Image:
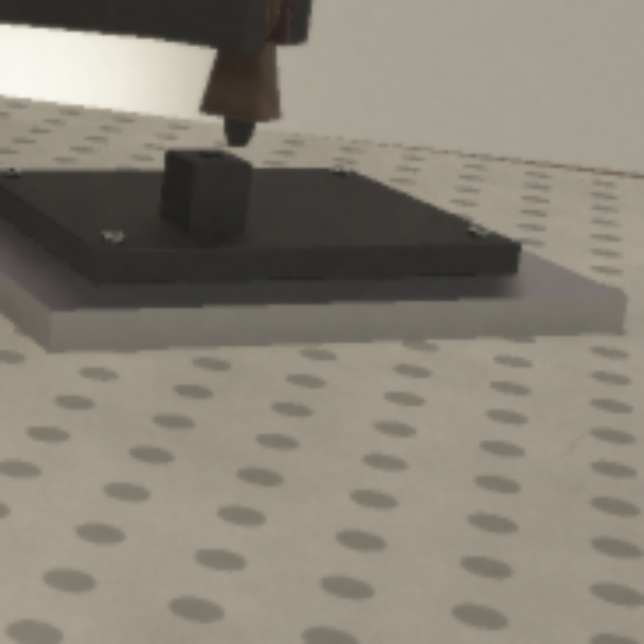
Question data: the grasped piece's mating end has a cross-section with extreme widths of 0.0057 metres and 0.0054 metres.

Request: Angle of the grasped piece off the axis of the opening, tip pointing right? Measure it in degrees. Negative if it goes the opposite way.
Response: 0

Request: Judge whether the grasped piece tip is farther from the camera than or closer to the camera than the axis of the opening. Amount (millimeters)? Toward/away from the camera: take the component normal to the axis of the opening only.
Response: Can't tell exactly from this view: somewhere between 7 mm closer and 7 mm farther. I'd look again from closer, or from another side.

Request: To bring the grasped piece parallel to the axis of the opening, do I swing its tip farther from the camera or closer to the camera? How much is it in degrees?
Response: Hard to tell from this view: probably between 22° closer and 6° farther. I'd look again from closer, or from another side.

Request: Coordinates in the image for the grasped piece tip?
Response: (236, 145)

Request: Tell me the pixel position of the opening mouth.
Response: (208, 155)

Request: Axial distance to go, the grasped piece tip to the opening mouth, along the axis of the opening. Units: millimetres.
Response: 3 mm

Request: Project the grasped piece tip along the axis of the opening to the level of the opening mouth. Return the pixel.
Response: (234, 159)

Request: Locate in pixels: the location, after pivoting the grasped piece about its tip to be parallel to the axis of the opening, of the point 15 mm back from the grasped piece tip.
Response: (245, 66)
